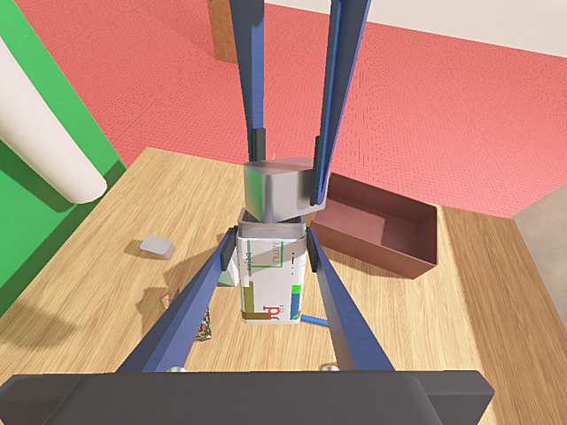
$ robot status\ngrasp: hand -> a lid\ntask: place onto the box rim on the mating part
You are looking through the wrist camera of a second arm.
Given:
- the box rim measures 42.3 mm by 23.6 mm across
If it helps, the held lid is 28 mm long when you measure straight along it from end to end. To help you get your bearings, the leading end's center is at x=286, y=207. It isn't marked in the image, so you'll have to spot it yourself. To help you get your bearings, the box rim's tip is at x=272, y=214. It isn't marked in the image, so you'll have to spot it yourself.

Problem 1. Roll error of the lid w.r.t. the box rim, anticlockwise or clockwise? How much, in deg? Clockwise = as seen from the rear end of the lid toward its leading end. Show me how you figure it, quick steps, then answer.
Across its leading end, its midline runs from x=252, y=215 to x=314, y=200
Matched to the box rim, that would run from x=248, y=206 to x=323, y=208
So it's rolled about 33° anticlockwise
Answer: anticlockwise, 33°

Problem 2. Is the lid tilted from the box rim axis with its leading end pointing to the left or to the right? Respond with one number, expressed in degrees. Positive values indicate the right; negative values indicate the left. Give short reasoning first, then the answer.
Leading end at x=286, y=207
20 mm back along its center line: x=287, y=176
If it were straight, that would be at x=287, y=176
The difference has a component of 0.0 px to the left
At about 1.66 px/mm, that's 0.0 / 1.66 = 0.0 mm
Its rear end leans asin(0.0 / 20) = 0° that way
Answer: 0

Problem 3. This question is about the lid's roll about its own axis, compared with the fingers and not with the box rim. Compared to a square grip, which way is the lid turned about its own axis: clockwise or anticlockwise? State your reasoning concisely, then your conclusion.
Across its leading end, its midline runs from x=252, y=215 to x=314, y=200
Square in the fingers, that would run from x=264, y=221 to x=302, y=195
So it's rolled about 26° clockwise
Answer: clockwise

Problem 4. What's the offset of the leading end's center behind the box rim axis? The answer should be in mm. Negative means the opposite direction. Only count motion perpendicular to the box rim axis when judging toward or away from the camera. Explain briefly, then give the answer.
Leading end at x=286, y=207, box rim at x=272, y=214
Gap along the axis ≈ 6.1 mm
Pushed straight on, it lands at x=285, y=215
Its miss has a component of 0.3 px toward the viewer
Scale that way ≈ 0.68 px/mm
Offset = 0.3 / 0.68 = 0.4 mm
Answer: -0.4

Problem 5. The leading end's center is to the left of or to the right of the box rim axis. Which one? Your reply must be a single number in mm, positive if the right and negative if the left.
8.9

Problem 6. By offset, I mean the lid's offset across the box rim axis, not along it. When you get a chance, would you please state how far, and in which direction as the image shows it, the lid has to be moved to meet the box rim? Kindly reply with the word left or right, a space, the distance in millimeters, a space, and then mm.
left 8.9 mm
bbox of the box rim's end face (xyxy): [236, 206, 306, 224]
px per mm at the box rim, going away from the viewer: 0.7
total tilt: 0°
